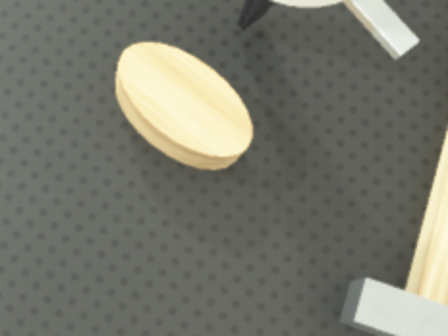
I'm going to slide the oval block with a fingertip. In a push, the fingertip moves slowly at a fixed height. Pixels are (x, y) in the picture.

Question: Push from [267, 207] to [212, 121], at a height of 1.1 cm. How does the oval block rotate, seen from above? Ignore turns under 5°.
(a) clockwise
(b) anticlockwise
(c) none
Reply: b
